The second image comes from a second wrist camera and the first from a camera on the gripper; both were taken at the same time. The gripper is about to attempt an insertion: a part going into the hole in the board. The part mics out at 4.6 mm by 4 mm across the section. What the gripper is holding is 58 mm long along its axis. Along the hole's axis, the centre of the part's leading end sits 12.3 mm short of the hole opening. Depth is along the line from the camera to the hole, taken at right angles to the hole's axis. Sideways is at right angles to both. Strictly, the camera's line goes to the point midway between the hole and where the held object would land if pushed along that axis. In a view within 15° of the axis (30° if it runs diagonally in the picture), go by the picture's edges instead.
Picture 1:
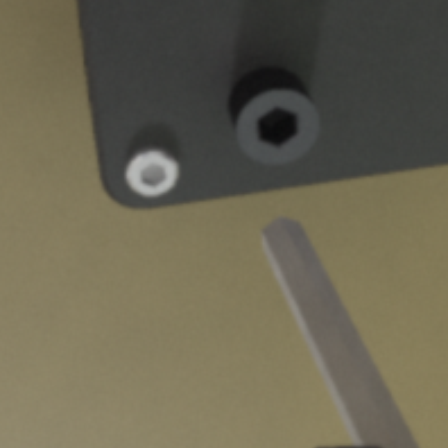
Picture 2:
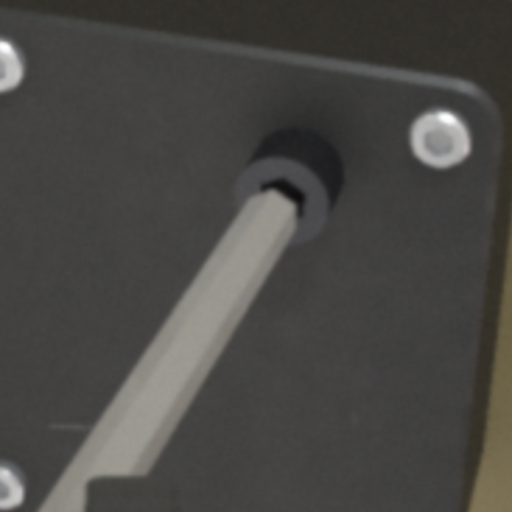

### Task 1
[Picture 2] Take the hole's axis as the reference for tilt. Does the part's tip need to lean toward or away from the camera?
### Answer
It needs to lean away from the camera.
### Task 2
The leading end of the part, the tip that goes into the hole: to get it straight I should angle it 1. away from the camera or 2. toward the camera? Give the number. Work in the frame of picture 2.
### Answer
1
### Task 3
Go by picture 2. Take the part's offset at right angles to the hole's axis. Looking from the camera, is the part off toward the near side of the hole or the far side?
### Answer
Near side
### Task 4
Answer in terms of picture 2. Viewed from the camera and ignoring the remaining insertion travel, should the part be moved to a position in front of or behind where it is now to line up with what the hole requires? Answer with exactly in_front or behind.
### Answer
behind
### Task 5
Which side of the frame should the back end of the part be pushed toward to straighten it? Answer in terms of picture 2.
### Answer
Right
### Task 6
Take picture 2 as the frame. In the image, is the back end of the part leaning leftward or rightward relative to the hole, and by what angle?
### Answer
Leftward, 2°
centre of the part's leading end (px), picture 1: [281, 234]
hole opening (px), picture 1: [278, 127]
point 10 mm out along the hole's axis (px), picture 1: [295, 169]
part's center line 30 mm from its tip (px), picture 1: [362, 399]
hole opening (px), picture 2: [281, 201]
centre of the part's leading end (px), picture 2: [273, 211]
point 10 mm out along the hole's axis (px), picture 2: [252, 255]
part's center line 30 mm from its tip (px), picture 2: [139, 422]
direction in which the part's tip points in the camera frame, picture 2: [0.34, -0.37, 0.86]
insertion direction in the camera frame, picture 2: [0.29, -0.36, 0.89]
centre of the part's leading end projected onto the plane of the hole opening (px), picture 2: [308, 148]
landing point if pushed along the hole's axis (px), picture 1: [261, 178]
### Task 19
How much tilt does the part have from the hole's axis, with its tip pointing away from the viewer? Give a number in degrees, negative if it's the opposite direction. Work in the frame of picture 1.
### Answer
+1
